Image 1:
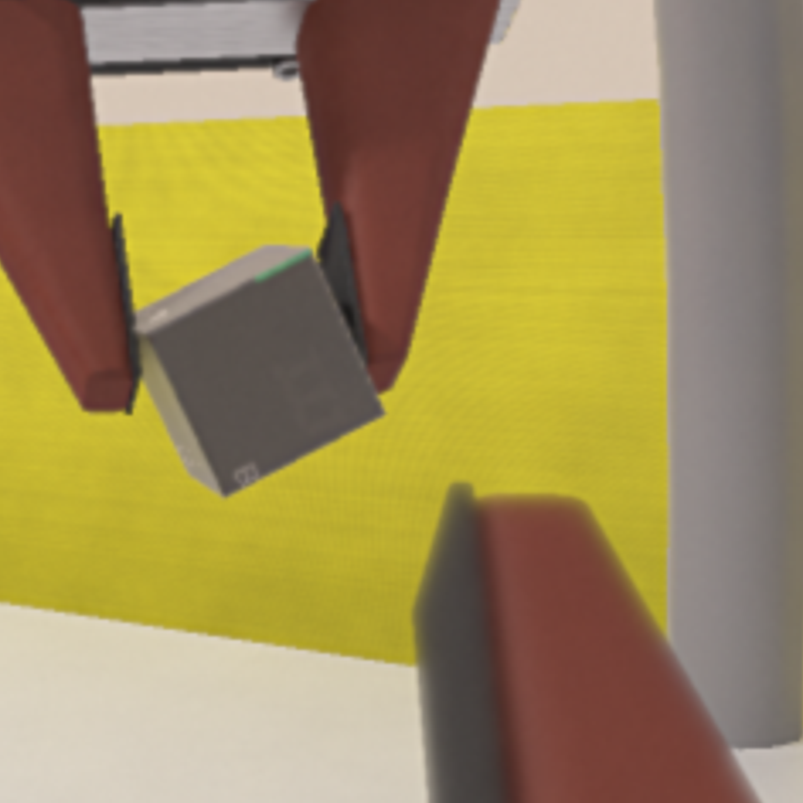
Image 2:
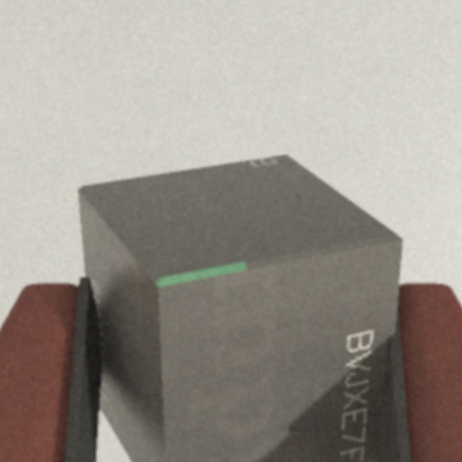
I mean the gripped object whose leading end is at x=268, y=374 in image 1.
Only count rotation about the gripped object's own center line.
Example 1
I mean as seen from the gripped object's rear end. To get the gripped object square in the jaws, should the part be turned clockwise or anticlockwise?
anticlockwise
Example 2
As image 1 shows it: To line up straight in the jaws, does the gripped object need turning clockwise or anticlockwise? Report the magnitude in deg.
clockwise, 24°
